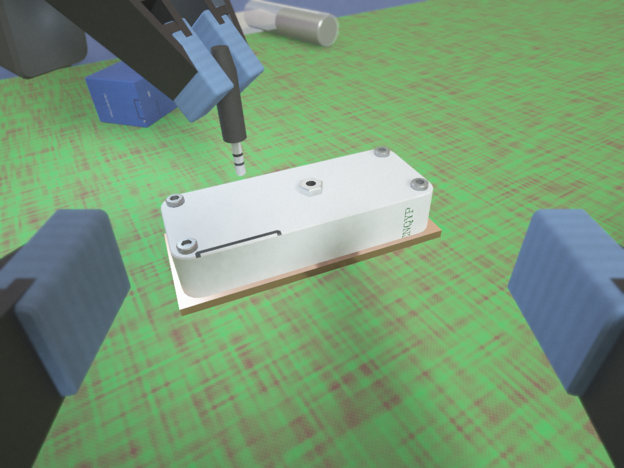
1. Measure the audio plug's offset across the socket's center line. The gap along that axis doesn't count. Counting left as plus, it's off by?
25 mm
